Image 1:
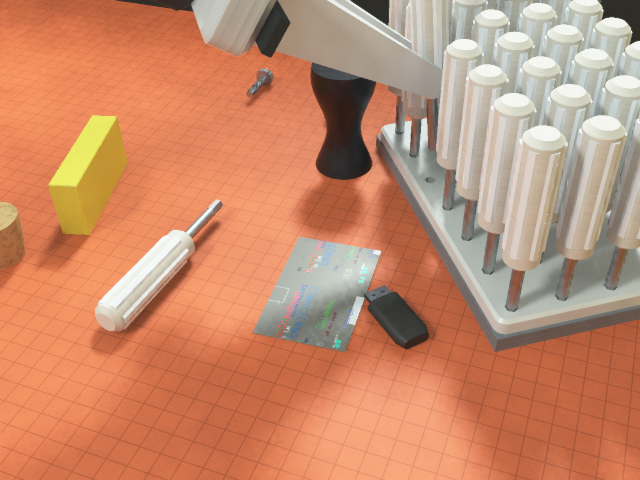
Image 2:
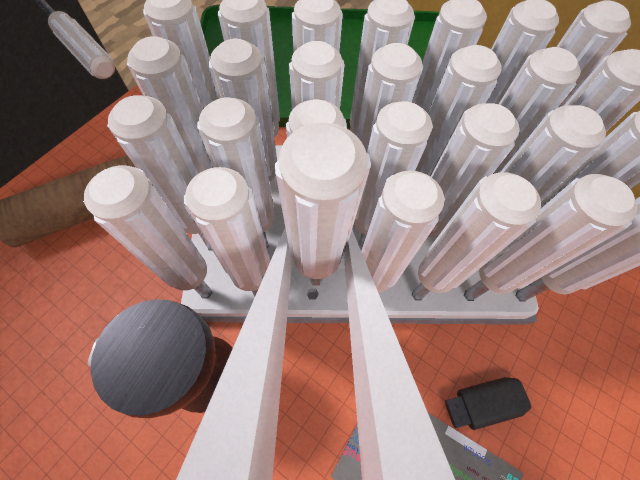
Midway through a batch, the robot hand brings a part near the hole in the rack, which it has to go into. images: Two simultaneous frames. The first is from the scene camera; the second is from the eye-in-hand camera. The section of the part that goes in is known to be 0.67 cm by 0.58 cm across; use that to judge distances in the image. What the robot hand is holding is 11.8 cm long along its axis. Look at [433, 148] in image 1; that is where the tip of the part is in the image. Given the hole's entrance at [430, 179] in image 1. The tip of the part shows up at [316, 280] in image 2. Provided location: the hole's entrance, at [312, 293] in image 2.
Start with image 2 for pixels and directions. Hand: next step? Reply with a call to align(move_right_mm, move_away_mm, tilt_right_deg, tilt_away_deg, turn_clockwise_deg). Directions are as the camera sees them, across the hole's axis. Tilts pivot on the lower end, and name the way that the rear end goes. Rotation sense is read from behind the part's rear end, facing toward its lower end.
align(-1.5, 0.3, 0, 6, 0)
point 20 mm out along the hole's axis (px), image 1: [432, 154]
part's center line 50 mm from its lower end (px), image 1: [431, 79]
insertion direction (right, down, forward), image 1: [0.02, 0.76, 0.65]
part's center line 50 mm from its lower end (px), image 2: [317, 251]
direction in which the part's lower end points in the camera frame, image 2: [-0.02, 0.33, 0.94]
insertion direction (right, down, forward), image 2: [-0.03, 0.42, 0.91]
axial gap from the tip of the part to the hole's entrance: 25.5 mm
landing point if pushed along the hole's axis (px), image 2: [315, 294]
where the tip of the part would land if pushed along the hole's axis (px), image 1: [430, 181]
